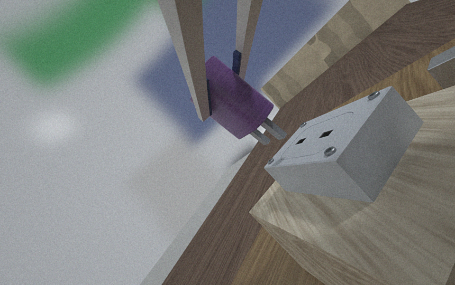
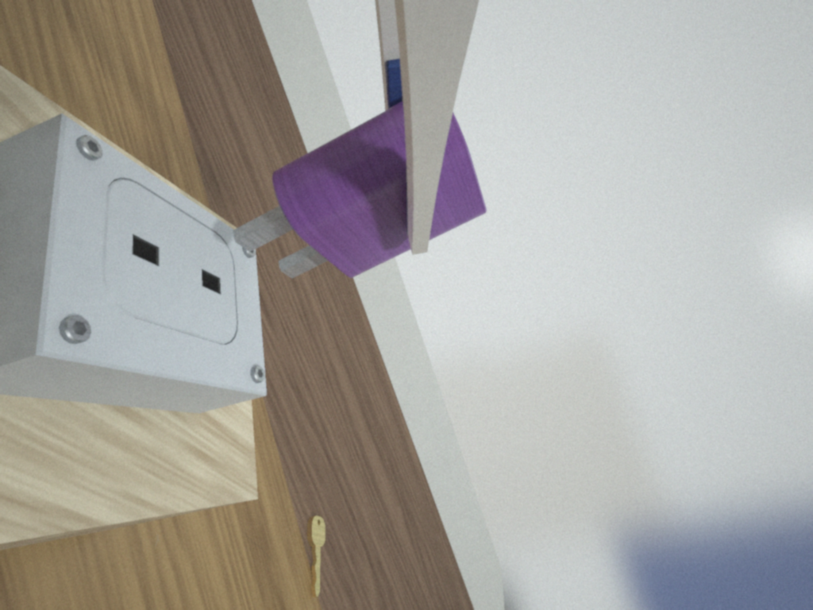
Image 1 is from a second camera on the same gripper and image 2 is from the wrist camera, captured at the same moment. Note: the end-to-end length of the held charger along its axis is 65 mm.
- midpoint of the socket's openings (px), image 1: [312, 138]
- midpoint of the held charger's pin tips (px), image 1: [274, 140]
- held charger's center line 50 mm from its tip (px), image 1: [218, 95]
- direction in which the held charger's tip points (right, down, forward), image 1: [0.79, 0.61, 0.09]
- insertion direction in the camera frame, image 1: [0.69, 0.72, 0.04]
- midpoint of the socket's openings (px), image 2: [181, 267]
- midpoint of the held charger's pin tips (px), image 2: [263, 257]
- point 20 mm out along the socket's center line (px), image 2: [249, 243]
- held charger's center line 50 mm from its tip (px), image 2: [415, 179]
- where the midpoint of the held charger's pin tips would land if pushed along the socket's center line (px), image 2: [232, 267]
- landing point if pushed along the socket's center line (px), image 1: [285, 151]
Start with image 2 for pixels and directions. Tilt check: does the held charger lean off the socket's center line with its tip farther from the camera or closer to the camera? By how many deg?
closer, 4.8°
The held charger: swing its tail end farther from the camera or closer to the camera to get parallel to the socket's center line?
closer
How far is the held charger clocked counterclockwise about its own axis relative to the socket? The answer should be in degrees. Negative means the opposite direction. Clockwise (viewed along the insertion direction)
-0.3
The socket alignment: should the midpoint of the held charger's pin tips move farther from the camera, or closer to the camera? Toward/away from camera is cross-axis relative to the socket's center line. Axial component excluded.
closer
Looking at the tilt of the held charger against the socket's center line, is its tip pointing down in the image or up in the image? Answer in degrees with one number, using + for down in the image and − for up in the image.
7.6
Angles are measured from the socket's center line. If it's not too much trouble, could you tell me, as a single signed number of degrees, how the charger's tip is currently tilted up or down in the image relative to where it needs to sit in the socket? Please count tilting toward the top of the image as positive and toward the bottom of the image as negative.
-7.6°
